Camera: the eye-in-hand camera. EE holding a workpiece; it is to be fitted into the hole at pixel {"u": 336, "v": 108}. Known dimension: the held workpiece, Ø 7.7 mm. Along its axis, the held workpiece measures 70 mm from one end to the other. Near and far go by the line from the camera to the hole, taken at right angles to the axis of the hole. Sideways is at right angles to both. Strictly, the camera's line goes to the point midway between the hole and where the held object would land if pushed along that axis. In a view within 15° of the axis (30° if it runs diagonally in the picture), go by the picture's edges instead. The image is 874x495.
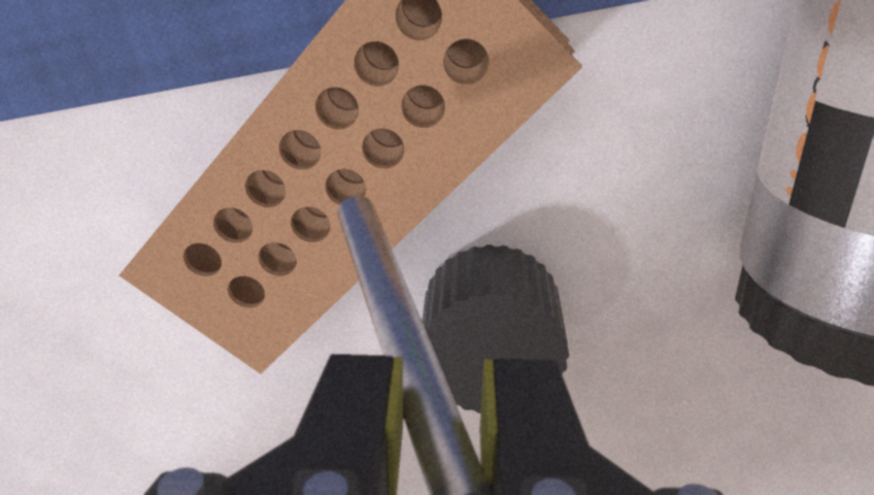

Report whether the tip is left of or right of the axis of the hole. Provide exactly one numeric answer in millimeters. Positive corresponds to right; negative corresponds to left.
12.6

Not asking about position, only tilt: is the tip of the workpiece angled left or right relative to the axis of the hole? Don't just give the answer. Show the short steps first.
Tip at (355, 211)
50 mm back along its center line: (423, 393)
If it were straight, that would be at (299, 369)
The difference has a component of 124.6 px right
At about 6.98 px/mm, that's 124.6 / 6.98 = 17.9 mm
Its back end leans asin(17.9 / 50) = 21° that way, so its tip points left
Answer: Left

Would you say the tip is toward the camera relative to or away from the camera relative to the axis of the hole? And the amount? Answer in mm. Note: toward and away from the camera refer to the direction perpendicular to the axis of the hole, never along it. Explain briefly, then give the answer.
Tip at (355, 211), hole at (336, 108)
Gap along the axis ≈ 31.3 mm
Pushed straight in, it lands at (376, 153)
Its miss has a component of 24.0 px away from the camera
Scale that way ≈ 3.97 px/mm
Offset = 24.0 / 3.97 = 6.0 mm
Answer: Away, 6.0 mm

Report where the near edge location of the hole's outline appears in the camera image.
(345, 89)

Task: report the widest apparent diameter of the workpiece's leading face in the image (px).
33 px

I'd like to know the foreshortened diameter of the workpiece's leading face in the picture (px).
27 px

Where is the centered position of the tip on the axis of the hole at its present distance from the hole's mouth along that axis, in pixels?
(308, 158)

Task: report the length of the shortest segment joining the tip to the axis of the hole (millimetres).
14.0 mm
